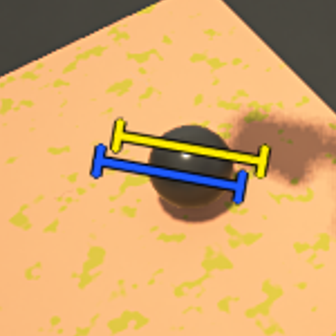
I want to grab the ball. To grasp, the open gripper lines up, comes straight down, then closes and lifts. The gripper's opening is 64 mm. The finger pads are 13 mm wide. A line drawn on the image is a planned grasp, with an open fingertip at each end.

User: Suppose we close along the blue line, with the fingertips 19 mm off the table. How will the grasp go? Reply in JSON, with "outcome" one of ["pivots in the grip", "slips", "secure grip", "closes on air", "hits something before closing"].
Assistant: {"outcome": "secure grip"}
